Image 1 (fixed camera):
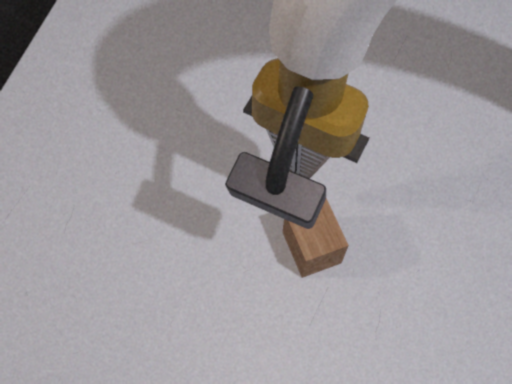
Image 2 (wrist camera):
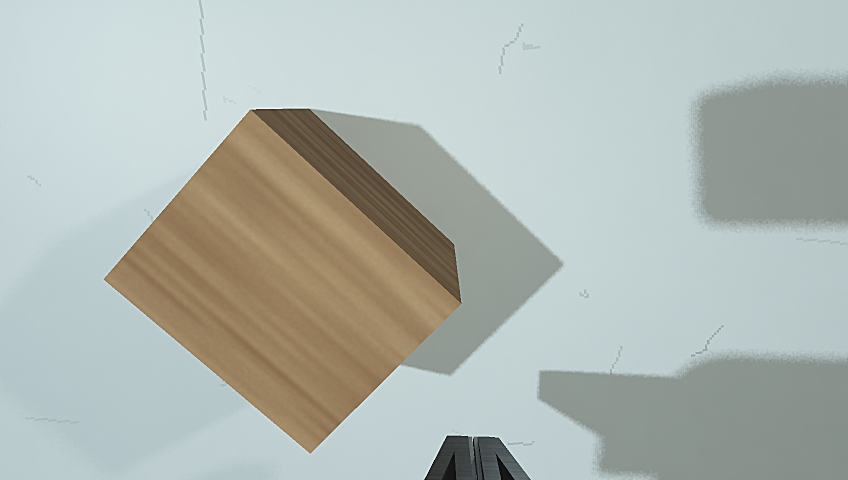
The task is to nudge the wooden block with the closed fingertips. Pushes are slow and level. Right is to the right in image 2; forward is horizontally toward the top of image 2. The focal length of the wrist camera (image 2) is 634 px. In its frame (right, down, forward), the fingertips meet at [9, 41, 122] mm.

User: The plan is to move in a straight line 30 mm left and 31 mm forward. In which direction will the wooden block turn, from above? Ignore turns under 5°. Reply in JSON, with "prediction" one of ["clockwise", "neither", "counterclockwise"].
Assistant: {"prediction": "neither"}
